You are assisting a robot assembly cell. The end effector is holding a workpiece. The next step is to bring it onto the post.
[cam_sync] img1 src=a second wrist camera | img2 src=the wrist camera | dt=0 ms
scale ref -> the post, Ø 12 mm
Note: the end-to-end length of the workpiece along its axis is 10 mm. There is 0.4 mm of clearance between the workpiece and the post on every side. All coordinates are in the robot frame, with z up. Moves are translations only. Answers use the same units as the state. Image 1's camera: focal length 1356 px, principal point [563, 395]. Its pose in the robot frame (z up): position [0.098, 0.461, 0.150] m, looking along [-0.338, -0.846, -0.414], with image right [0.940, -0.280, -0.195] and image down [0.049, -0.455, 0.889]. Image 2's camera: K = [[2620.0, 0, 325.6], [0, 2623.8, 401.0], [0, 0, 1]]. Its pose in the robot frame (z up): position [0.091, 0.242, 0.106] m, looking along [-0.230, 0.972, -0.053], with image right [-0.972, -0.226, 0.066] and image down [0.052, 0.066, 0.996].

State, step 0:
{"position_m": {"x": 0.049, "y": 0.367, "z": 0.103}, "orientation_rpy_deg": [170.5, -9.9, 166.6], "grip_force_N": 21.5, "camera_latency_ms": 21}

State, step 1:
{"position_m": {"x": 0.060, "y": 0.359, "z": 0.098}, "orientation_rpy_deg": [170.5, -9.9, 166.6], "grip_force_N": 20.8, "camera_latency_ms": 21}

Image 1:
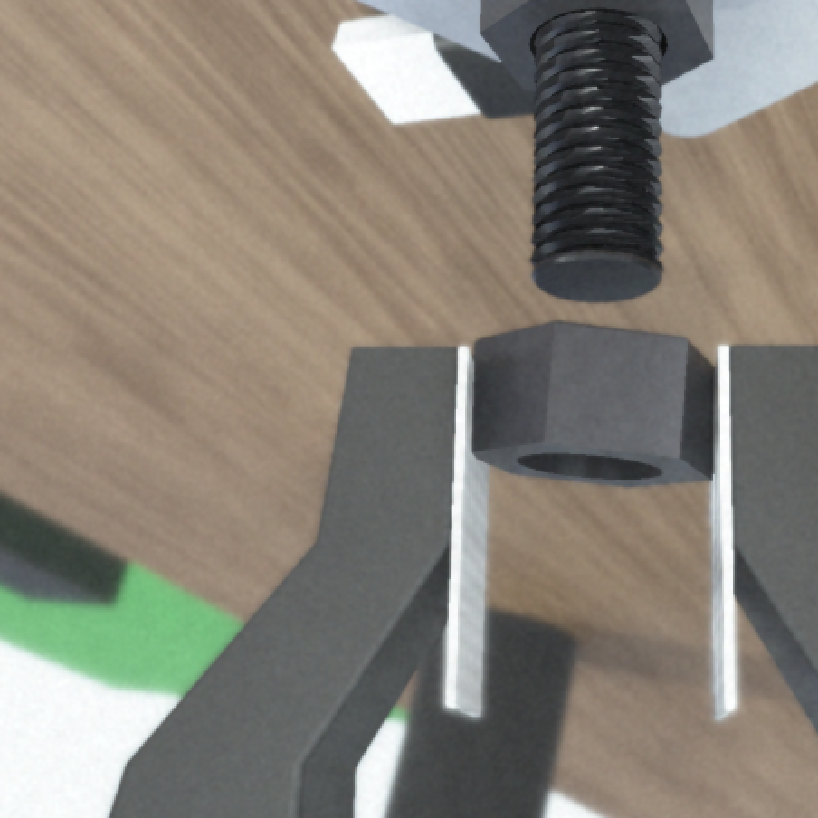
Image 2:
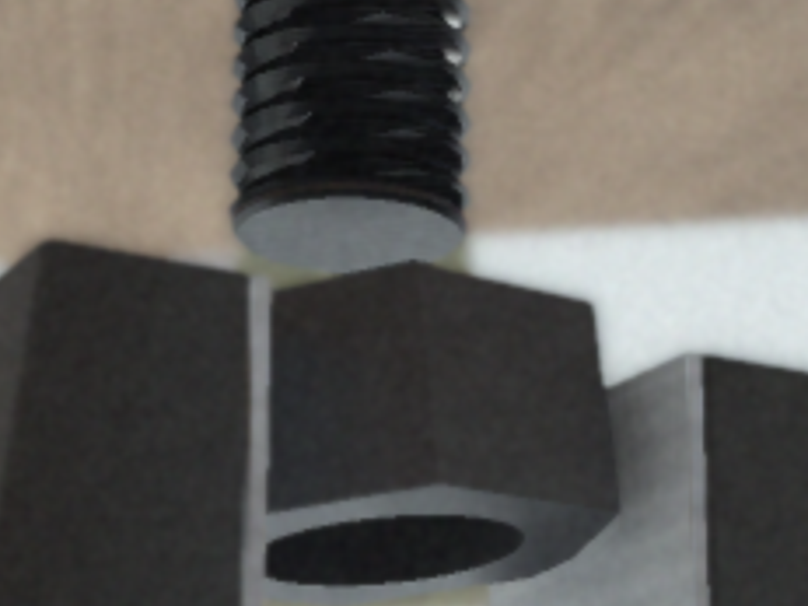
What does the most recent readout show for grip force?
20.8 N
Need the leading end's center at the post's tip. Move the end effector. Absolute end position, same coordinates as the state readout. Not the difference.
{"x": 0.060, "y": 0.362, "z": 0.093}
